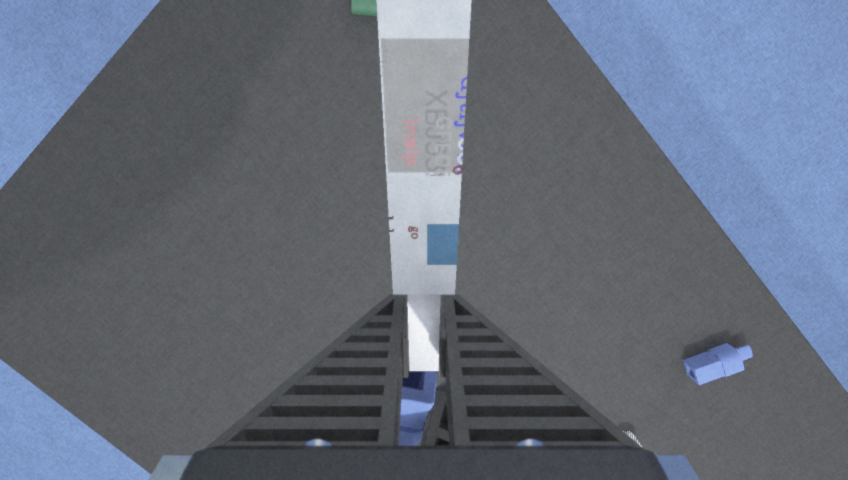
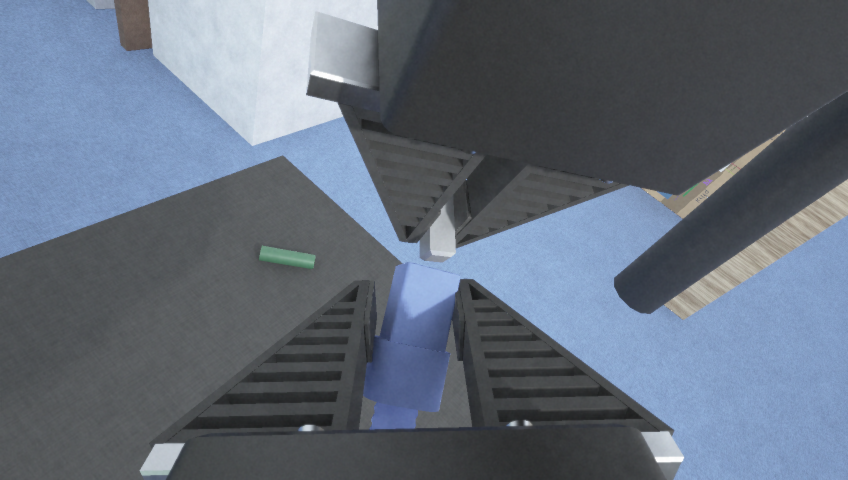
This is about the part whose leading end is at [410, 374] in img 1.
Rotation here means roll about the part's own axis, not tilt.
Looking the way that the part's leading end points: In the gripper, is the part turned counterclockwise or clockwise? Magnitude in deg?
clockwise, 15°
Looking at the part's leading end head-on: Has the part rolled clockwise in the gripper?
no
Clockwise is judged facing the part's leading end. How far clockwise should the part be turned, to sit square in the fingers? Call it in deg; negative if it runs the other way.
+15
